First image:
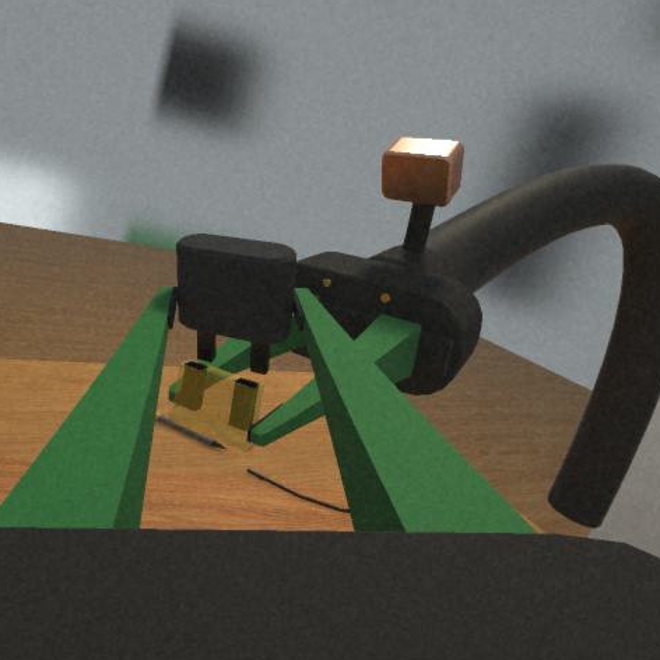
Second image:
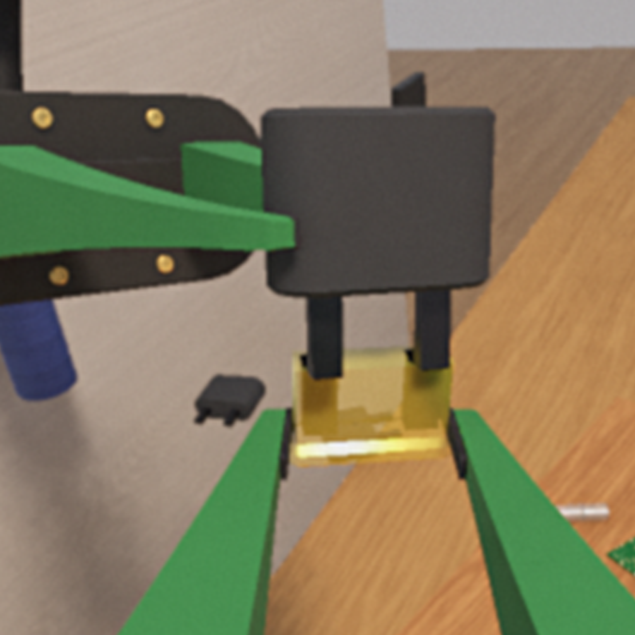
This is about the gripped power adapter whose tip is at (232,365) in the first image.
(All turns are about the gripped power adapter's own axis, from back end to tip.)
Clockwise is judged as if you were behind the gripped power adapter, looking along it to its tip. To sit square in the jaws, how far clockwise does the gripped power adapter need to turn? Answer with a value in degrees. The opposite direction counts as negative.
-22

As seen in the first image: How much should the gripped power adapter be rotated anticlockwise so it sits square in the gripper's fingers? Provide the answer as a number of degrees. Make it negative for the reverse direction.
+22

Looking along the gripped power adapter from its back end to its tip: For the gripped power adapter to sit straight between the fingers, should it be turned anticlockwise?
yes
